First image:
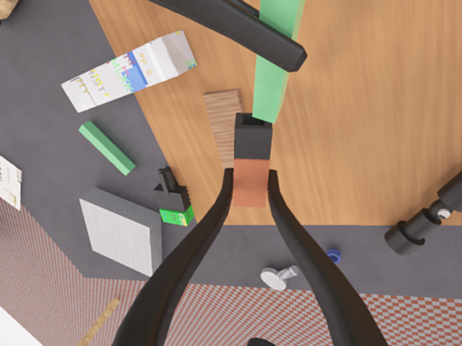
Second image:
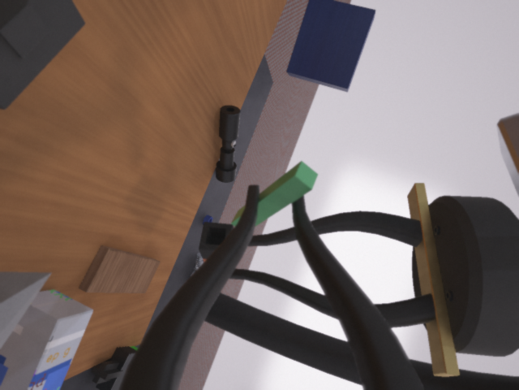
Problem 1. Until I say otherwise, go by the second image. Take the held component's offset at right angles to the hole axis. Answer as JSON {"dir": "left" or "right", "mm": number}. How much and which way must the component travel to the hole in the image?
{"dir": "left", "mm": 13.3}
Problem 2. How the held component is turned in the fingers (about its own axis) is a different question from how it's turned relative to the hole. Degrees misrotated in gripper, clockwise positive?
+22°
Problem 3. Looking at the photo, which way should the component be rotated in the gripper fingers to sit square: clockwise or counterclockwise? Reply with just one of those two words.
counterclockwise
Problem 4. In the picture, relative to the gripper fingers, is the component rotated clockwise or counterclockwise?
It's rotated clockwise.
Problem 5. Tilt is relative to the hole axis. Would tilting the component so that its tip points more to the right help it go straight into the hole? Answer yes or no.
yes
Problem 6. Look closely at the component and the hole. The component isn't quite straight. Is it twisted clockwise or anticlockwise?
clockwise
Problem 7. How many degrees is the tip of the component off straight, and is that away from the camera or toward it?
10°, away from the camera
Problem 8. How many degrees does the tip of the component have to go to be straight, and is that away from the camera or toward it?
10°, toward the camera
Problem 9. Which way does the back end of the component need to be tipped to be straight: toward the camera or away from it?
The back end needs to be tipped away from the camera.
